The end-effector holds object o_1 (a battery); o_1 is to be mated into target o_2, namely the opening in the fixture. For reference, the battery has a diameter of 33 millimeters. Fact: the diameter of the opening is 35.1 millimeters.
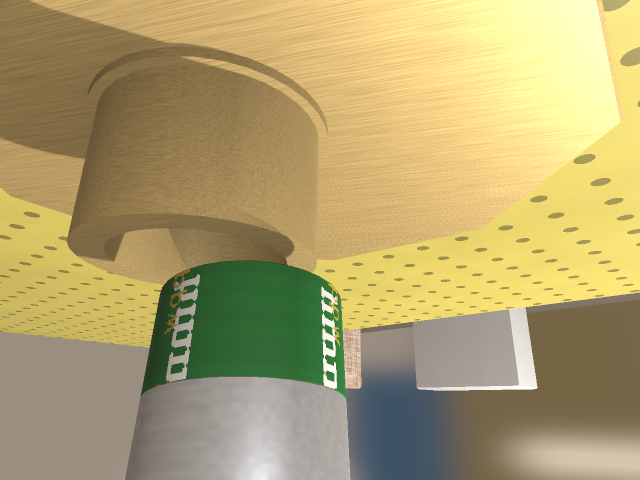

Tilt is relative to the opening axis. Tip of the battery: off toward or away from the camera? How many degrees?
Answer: Away, 12°
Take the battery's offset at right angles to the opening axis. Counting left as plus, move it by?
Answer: 11 mm
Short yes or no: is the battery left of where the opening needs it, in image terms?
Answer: No
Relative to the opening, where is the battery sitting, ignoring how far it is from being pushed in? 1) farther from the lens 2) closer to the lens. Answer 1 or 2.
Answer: 2
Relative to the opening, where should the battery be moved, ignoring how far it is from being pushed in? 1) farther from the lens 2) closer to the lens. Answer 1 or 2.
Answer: 1
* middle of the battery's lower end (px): [252, 303]
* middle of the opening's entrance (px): [199, 261]
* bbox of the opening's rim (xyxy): [103, 228, 286, 283]
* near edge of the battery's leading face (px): [262, 259]
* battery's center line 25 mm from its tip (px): [243, 449]
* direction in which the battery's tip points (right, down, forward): [-0.02, -0.84, 0.54]
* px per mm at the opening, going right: 5.2
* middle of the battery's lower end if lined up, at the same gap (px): [194, 305]
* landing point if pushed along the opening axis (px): [255, 257]
